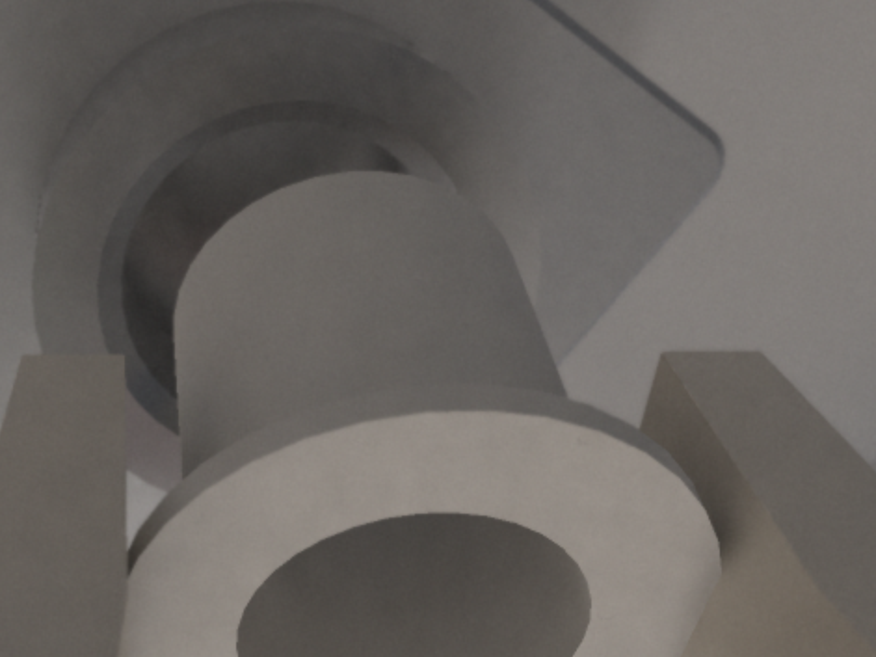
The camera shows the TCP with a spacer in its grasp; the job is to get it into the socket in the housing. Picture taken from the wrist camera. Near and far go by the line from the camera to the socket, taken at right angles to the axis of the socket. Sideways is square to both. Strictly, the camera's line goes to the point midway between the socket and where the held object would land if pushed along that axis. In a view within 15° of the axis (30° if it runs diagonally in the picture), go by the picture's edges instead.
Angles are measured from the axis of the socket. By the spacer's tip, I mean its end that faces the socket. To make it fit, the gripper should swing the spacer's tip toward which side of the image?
Left

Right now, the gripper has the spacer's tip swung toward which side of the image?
Right

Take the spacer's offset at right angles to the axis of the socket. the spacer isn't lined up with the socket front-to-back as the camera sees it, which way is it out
forward, toward the camera

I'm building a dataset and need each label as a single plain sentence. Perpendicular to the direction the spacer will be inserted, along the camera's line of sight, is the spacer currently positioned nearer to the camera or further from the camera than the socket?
It is positioned nearer to the camera.

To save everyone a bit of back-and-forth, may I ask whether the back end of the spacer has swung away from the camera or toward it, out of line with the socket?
Away

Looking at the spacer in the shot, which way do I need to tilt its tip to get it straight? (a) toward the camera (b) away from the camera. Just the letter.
b

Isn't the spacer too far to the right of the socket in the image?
Yes

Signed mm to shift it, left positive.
3.2 mm
